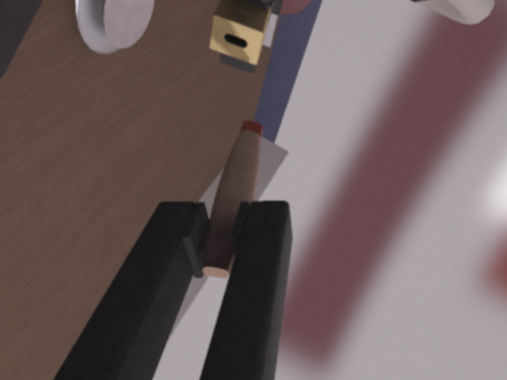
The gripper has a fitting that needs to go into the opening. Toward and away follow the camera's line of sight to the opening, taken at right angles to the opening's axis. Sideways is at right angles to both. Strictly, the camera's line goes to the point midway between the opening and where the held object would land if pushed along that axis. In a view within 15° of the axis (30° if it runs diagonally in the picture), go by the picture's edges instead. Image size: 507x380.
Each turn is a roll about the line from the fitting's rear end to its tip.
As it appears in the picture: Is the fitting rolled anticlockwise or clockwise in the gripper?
Clockwise
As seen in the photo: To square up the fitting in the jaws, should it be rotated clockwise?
No
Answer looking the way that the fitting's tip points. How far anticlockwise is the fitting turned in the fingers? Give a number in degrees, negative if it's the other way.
-19
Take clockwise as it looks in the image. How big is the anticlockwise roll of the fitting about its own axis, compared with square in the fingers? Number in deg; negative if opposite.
-19
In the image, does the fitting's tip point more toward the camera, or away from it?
Away
